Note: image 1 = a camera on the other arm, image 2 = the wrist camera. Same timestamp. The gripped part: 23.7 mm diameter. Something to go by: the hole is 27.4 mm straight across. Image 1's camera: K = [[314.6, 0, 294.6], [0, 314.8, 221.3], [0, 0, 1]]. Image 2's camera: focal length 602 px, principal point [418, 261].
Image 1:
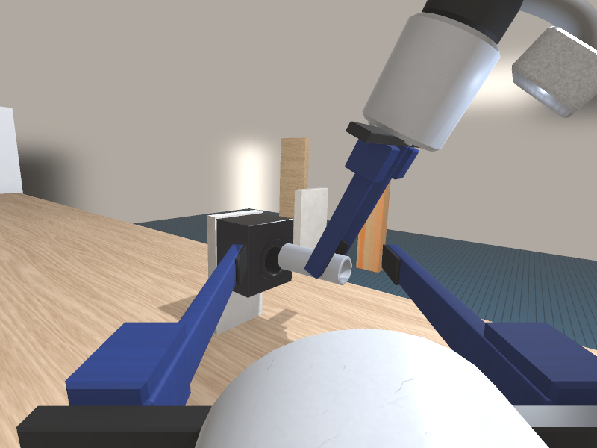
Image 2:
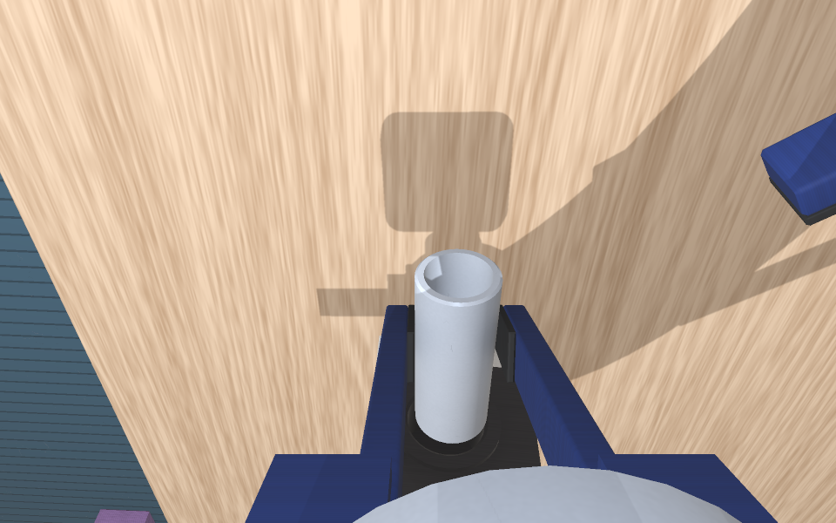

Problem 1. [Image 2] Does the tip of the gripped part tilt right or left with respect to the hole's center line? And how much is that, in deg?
right, 6°

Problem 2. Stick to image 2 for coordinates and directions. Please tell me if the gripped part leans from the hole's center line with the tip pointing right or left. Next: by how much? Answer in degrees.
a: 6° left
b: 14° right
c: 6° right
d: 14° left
c

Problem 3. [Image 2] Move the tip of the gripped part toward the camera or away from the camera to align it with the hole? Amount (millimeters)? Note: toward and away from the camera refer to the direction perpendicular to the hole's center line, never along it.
away, 6 mm

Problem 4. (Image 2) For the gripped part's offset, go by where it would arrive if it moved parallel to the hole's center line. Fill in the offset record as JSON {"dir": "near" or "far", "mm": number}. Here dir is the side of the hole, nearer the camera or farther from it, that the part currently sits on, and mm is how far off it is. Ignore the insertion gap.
{"dir": "near", "mm": 6}

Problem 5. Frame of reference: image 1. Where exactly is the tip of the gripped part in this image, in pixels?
[286, 256]

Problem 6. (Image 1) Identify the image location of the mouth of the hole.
[276, 260]

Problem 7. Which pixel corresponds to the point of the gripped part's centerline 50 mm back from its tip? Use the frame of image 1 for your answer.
[335, 268]

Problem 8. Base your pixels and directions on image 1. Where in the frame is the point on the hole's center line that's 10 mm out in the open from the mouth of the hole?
[283, 262]

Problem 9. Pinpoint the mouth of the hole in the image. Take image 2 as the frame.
[446, 418]

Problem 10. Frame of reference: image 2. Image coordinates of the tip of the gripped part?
[451, 412]

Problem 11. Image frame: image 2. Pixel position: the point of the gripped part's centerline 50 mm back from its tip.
[457, 300]

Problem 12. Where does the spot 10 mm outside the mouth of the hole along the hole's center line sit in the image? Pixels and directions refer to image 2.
[450, 400]

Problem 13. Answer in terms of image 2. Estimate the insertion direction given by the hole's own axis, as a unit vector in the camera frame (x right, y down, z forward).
[-0.10, 0.77, 0.63]

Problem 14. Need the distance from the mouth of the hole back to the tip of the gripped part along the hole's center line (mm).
12 mm

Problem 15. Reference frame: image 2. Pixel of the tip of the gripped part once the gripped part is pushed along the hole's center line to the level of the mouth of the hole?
[446, 434]

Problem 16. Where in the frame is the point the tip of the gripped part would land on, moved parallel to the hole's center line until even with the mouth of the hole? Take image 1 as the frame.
[276, 253]
